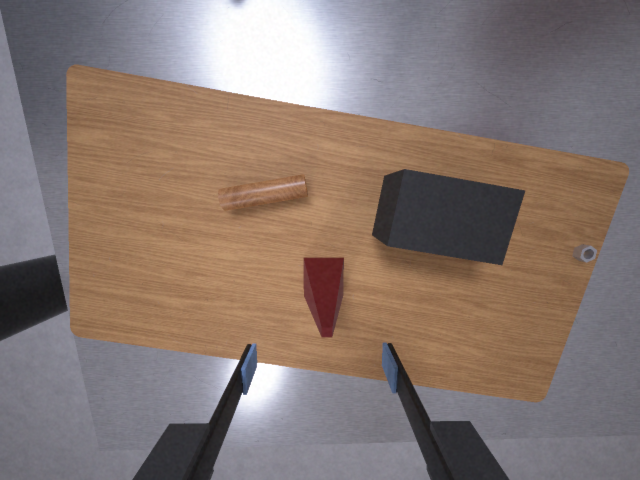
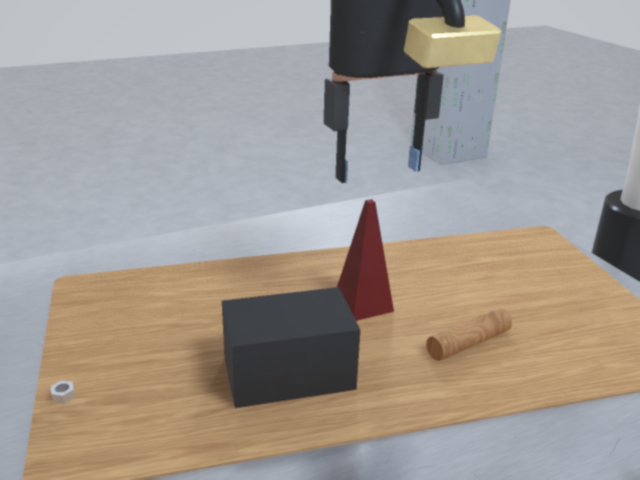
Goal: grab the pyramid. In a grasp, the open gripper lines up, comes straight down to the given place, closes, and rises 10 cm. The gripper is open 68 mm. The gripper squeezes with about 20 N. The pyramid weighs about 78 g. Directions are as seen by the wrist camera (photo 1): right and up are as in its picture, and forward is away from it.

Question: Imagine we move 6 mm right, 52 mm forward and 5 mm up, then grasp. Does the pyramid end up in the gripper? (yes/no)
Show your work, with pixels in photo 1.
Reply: Open fingertips: (282, 315) and (371, 315)
Their height above the table: 85 mm
Way in: clear.
The fingers overlap it by 27 mm from their tips.
Width at the pads: 15 mm
Once gripped, the pads press on it about 10° from head-on.
Weight: about 78 g
Center of mass: (324, 287), 2 mm horizontally from the middle of where it's gripped
The pads can hold that.
Answer: yes
